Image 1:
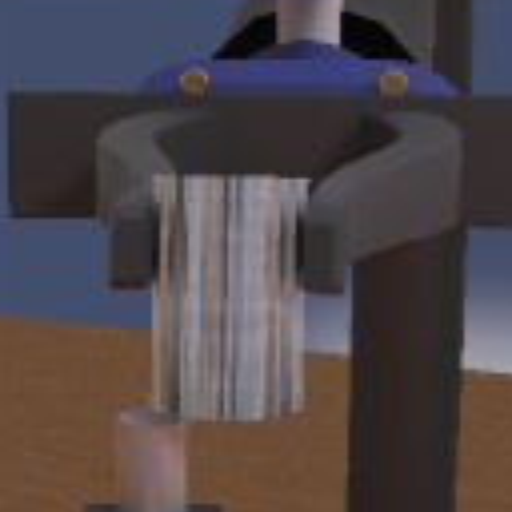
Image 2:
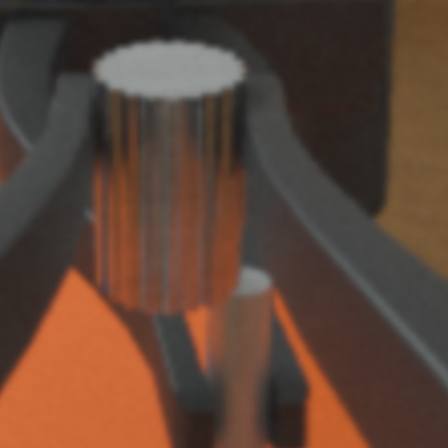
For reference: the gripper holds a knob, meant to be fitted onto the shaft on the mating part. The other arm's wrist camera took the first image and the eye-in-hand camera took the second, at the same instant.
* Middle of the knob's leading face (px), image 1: (225, 407)
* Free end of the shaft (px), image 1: (151, 417)
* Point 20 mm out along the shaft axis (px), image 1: (151, 209)
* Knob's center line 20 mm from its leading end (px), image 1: (230, 197)
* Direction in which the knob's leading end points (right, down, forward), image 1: [-0.02, 0.99, 0.16]
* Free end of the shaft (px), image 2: (238, 280)
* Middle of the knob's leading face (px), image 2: (169, 275)
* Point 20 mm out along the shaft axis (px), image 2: (241, 86)
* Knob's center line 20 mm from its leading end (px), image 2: (169, 87)
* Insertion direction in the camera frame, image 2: [0.00, 0.98, 0.17]
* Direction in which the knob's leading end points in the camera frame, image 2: [0.00, 0.96, 0.28]
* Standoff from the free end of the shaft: 1.0 mm
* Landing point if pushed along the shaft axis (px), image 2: (169, 284)
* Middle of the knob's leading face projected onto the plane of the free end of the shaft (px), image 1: (225, 417)

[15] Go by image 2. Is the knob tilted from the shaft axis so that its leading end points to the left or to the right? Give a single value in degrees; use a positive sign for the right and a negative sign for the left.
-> -0.1

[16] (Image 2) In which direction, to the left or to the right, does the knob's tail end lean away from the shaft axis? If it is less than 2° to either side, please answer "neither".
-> neither

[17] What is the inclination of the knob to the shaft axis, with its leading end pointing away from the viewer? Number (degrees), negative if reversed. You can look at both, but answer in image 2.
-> 6.5

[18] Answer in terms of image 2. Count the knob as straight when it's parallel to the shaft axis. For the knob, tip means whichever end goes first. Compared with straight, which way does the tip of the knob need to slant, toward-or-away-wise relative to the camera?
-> Toward the camera
